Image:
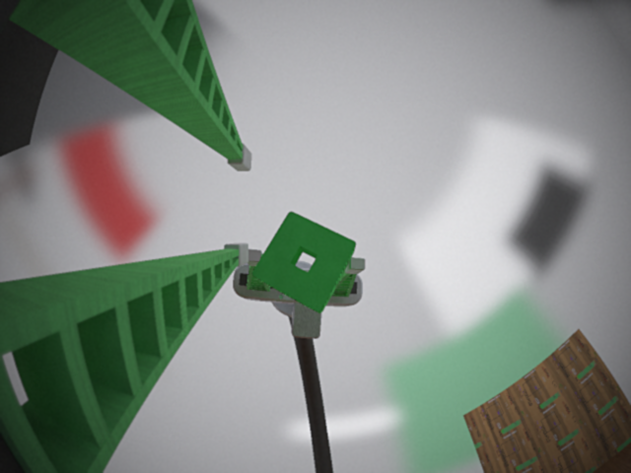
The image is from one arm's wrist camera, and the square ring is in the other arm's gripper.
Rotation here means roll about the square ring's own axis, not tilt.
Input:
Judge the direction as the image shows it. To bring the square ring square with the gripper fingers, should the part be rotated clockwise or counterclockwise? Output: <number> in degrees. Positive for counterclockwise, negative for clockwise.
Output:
25
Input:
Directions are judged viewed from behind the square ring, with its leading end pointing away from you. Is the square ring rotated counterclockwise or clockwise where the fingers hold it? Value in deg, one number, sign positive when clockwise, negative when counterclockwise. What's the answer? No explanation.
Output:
-25
